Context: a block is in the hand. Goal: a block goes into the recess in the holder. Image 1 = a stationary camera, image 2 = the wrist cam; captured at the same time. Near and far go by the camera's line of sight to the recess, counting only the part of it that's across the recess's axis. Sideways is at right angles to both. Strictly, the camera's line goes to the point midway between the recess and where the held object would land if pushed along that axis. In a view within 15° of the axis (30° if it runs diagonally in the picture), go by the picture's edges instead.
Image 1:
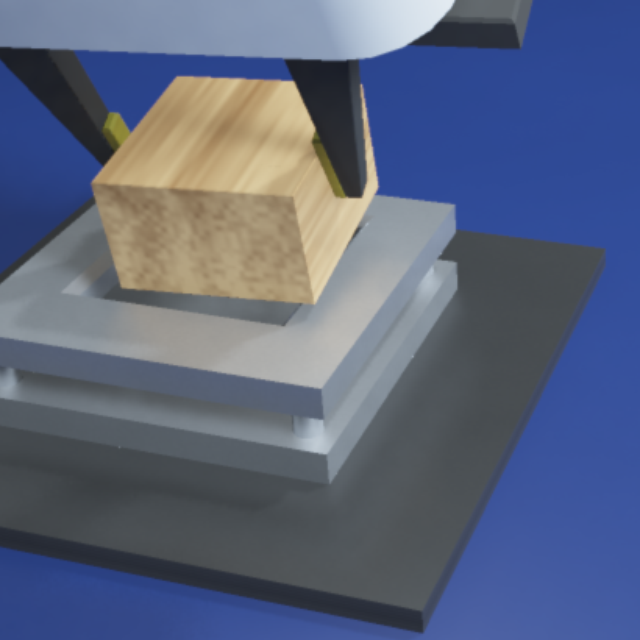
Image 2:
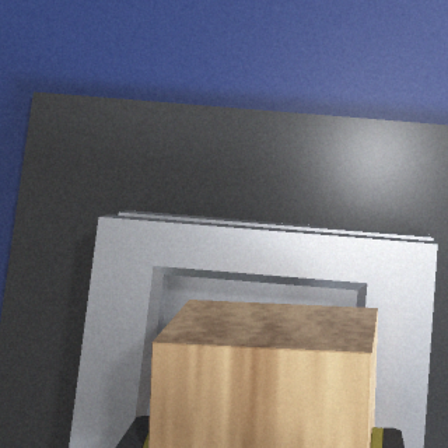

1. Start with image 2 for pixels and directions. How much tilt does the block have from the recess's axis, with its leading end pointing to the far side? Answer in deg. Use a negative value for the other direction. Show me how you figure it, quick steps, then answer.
If it were straight, the block would be seen about 17° from end-on
It's seen about 25° from end-on
Its tail end leans 25 - 17 = 8° to the far side, so its leading end points to the near side
Final answer: -8

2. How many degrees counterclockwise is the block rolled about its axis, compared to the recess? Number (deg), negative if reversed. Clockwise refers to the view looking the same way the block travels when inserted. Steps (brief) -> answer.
Across its leading end, its midline runs from x=186, y=393 to x=375, y=403
Matched to the recess, that would run from x=186, y=389 to x=374, y=407
So it's rolled about 3° counterclockwise
Final answer: 3

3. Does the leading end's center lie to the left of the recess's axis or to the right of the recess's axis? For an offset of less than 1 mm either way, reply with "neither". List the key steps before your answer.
Leading end at x=280, y=398, recess at x=249, y=387
Gap along the axis ≈ 4.3 mm
Pushed straight in, it lands at x=282, y=391
Its miss has a component of 32.5 px right
Scale that way ≈ 5.22 px/mm
Offset = 32.5 / 5.22 = 6.2 mm
Final answer: right

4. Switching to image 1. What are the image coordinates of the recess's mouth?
x=224, y=252

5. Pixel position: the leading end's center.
x=254, y=236

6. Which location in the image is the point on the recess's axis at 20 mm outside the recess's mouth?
x=212, y=151

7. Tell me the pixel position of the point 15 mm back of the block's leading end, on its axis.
x=238, y=165

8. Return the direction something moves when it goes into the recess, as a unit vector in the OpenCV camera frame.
[0.02, 0.86, 0.51]

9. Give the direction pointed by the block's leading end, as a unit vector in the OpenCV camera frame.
[0.09, 0.79, 0.61]

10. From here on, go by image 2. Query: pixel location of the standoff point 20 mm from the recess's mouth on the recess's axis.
x=230, y=421

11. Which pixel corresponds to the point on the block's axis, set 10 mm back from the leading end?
x=270, y=424

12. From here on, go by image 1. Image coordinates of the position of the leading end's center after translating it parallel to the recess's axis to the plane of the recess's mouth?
x=256, y=257

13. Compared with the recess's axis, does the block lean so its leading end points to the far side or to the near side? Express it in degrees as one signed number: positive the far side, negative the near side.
6

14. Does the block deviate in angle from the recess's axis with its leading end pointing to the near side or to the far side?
far side
